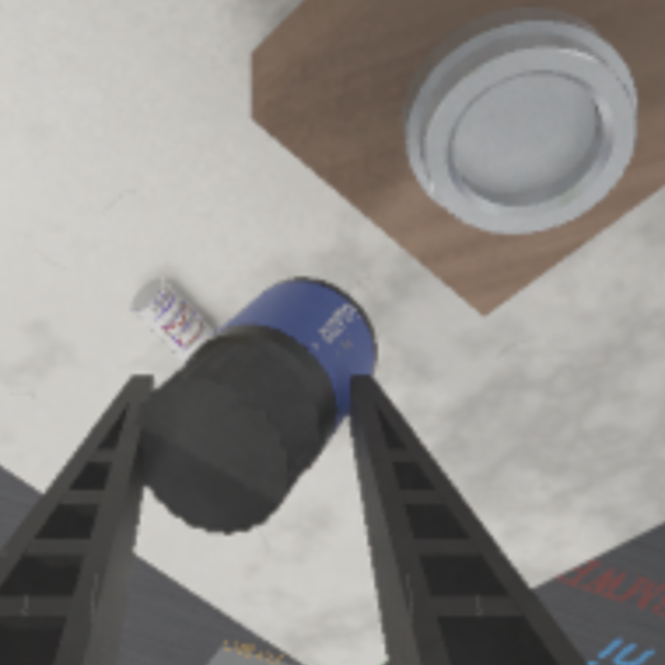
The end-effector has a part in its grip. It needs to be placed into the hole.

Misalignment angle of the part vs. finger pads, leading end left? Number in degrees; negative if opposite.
-22

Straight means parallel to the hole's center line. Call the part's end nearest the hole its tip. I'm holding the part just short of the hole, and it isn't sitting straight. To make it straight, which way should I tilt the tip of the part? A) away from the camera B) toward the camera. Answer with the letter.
B

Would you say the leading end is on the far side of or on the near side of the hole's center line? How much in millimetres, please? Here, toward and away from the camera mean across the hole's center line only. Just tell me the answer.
Far side, 14.7 mm

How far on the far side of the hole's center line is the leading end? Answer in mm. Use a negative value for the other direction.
14.7

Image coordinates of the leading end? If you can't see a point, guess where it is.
[313, 339]

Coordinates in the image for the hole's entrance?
[529, 147]

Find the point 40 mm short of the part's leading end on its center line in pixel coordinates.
[215, 449]

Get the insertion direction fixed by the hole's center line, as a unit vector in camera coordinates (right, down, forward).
[0.00, -0.55, 0.83]

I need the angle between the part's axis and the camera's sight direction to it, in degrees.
28 degrees

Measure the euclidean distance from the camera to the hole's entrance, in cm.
16.5 cm

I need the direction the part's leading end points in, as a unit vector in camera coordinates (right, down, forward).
[0.37, -0.26, 0.89]

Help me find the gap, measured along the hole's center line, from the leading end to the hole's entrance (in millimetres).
17.2 mm

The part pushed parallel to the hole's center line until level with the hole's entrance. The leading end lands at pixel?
[308, 278]

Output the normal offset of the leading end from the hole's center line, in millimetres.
44.7 mm
